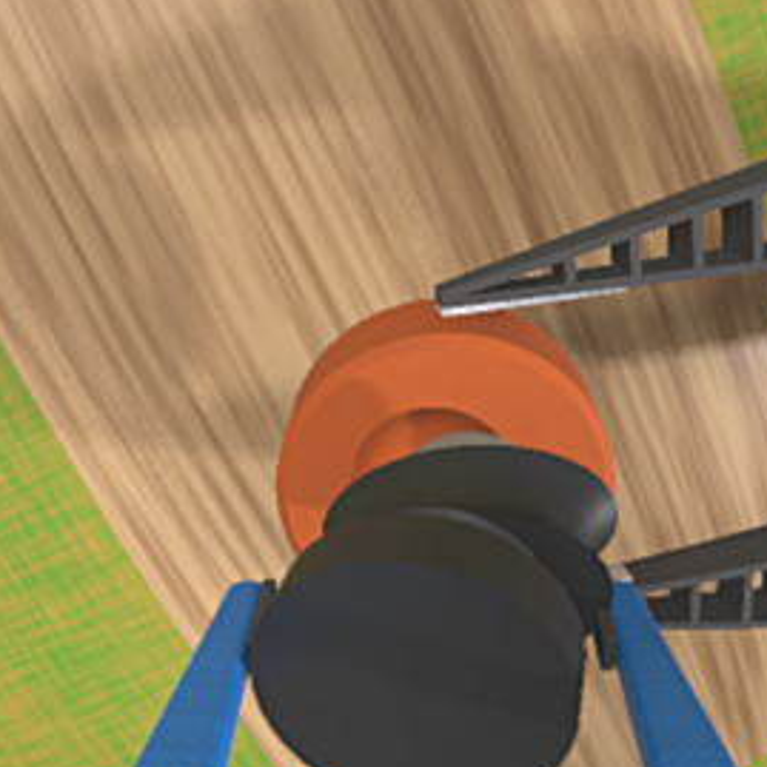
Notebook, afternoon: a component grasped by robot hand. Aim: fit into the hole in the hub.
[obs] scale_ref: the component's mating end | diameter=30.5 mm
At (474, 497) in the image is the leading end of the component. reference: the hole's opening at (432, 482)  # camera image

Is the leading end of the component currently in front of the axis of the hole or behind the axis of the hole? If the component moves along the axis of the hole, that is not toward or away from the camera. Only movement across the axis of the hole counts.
In front
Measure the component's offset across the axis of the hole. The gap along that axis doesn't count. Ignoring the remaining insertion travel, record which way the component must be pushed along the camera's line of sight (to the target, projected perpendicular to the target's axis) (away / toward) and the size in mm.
Away, 3 mm
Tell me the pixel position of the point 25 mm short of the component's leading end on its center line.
(452, 567)
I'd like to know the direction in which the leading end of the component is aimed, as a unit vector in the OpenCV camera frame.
[0.21, -0.37, 0.91]
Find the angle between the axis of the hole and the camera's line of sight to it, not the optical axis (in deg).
28
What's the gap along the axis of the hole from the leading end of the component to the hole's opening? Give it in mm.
12 mm
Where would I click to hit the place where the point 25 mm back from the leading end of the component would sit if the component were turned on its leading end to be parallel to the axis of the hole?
(482, 565)
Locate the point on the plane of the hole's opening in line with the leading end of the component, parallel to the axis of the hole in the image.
(471, 469)
